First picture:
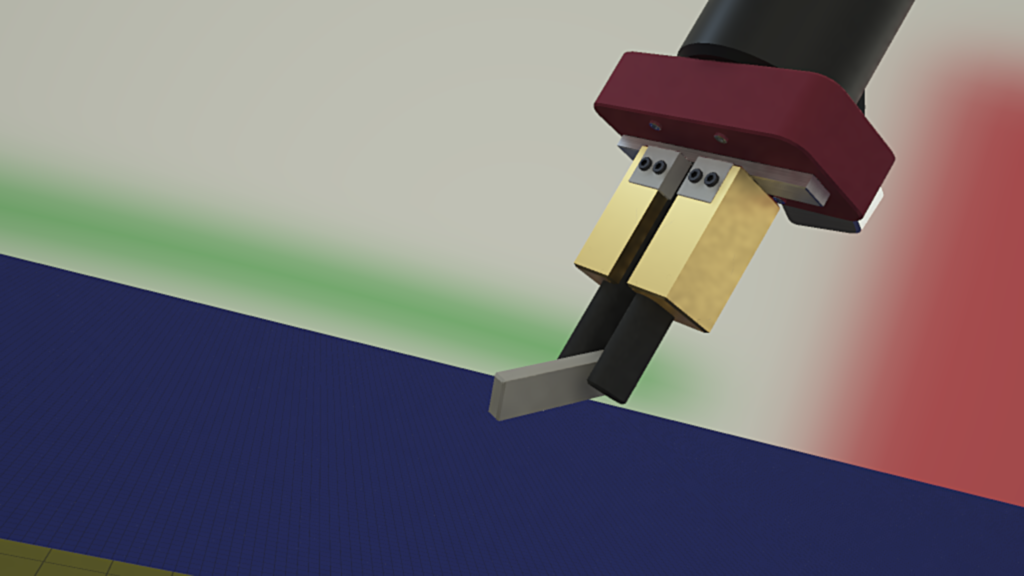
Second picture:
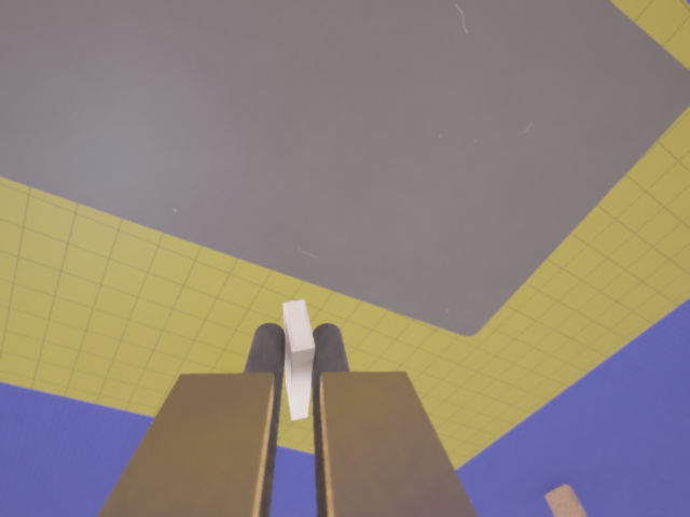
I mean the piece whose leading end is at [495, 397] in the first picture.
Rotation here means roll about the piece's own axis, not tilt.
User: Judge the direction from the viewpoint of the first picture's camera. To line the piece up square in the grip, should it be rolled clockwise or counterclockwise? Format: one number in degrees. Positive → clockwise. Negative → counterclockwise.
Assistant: -11
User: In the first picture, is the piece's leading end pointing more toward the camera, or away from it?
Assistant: toward
